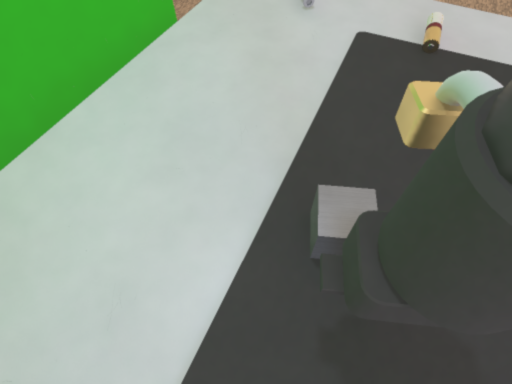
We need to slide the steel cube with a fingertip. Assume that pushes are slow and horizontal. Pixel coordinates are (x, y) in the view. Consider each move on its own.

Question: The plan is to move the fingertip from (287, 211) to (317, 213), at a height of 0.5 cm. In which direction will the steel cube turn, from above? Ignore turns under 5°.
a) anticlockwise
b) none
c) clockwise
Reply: c

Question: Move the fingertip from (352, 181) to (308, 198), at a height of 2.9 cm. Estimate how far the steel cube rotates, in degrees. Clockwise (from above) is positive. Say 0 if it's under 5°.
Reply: -18

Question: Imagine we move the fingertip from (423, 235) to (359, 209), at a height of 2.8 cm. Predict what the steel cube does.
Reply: It slides, and turns counterclockwise by about 15° (seen from above).

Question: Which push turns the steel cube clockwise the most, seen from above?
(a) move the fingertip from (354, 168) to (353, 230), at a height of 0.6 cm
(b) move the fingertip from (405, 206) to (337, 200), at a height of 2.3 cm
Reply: (a)

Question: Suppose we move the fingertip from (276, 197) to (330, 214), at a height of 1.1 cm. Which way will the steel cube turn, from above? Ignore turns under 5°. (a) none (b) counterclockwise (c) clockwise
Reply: c

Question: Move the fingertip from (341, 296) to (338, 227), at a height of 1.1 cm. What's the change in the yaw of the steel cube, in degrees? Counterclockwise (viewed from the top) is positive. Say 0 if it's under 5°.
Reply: 0

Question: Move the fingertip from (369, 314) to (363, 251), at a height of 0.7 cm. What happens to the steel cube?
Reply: It slides, and turns counterclockwise by about 15° (seen from above).

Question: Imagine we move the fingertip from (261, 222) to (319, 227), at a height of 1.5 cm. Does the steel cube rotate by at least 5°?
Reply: No.

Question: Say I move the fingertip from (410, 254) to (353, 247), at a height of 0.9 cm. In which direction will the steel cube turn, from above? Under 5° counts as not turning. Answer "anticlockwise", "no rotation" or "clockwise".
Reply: clockwise

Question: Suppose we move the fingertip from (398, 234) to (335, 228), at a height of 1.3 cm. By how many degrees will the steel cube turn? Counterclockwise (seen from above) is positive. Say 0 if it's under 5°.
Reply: 0
